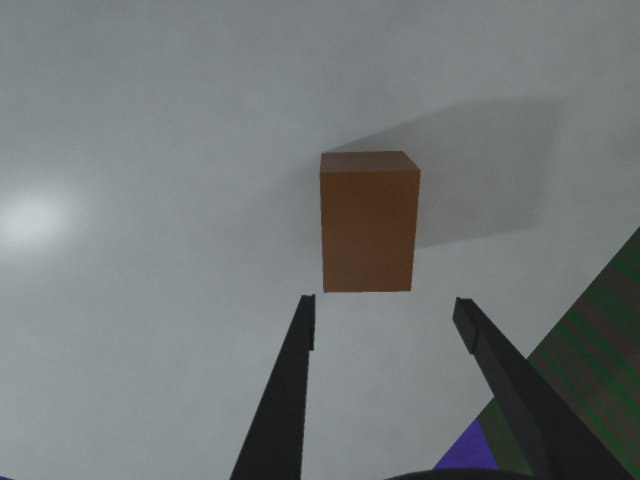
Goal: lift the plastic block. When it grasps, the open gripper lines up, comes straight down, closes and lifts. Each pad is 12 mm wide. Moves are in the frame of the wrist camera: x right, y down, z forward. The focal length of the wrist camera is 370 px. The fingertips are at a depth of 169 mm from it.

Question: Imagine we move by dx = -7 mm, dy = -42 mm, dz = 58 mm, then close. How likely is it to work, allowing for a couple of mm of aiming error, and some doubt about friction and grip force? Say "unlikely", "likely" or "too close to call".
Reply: too close to call

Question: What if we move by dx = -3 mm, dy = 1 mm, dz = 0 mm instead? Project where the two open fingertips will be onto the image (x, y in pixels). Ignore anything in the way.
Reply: (309, 307) and (448, 310)

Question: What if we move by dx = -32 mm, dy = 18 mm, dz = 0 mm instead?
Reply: (244, 343) and (382, 346)

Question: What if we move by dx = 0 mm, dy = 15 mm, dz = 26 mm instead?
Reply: (316, 325) and (436, 327)

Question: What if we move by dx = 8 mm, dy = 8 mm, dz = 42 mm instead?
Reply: (331, 305) and (442, 307)
